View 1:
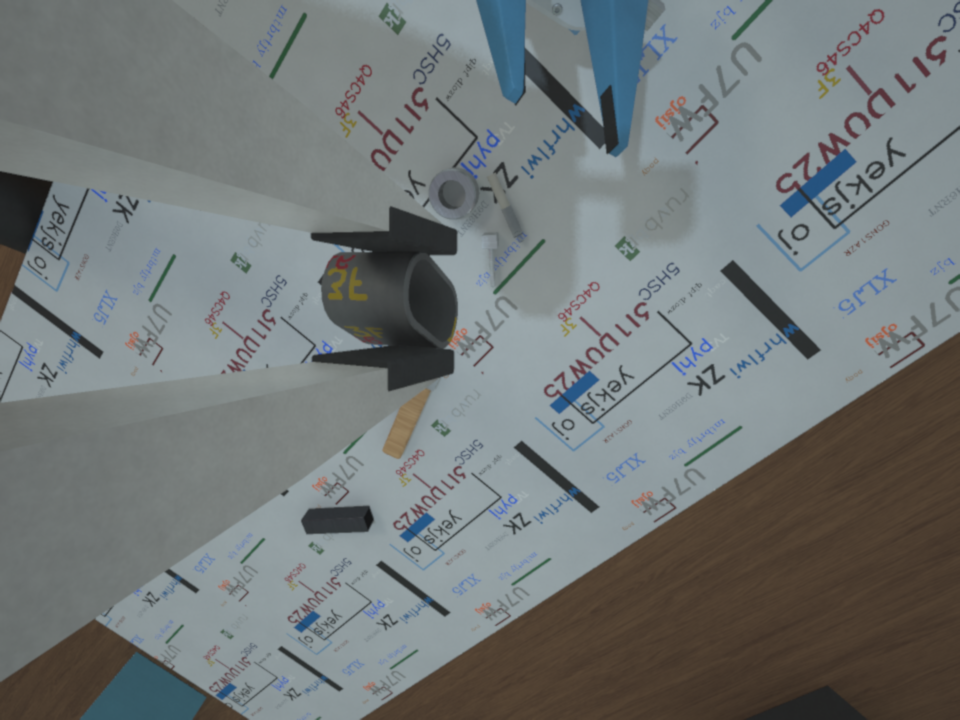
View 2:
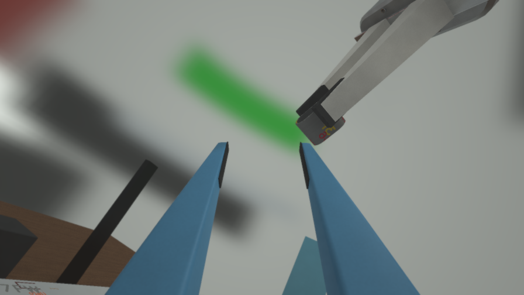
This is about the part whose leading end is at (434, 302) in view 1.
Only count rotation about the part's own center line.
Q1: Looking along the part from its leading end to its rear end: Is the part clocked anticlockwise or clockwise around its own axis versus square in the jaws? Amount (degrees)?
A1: 23 deg clockwise
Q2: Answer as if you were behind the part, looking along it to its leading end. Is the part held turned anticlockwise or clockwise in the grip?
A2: anticlockwise
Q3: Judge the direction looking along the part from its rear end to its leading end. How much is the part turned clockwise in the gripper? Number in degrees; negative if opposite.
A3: -23
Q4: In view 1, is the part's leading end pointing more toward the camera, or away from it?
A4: toward
